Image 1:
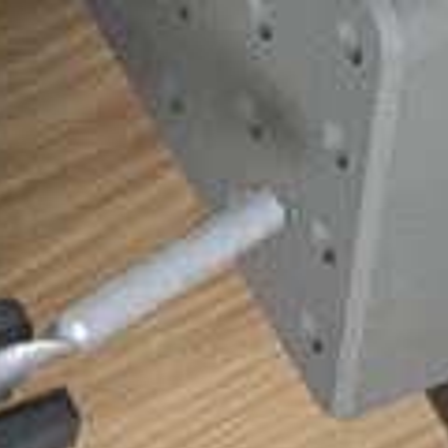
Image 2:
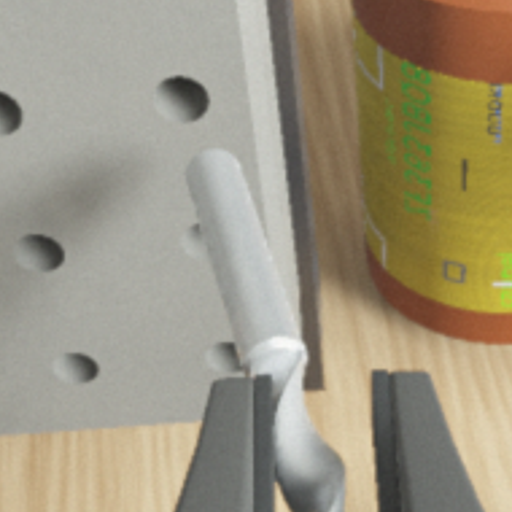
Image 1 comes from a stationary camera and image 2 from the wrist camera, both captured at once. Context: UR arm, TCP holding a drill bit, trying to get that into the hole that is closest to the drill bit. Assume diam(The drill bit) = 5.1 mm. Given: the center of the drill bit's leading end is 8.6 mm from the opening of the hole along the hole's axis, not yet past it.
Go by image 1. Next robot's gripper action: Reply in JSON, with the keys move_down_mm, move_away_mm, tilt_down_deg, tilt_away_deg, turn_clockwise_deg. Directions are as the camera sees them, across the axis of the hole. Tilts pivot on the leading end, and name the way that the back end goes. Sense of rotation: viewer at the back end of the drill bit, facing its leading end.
{"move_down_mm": -3.4, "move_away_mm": -0.1, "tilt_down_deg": -9, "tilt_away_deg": 9, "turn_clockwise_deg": 0}
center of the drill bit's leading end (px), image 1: (272, 204)
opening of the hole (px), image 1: (335, 143)
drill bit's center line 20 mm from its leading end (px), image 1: (122, 299)
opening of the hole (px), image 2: (181, 100)
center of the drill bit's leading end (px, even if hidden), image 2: (211, 170)
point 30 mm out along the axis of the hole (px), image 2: (166, 323)
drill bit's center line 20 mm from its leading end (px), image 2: (257, 308)
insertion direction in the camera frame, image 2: [-0.05, -0.76, 0.65]
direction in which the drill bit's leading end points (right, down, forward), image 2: [-0.27, -0.70, 0.67]
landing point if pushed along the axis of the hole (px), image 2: (213, 113)
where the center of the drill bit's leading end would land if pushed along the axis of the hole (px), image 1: (346, 174)
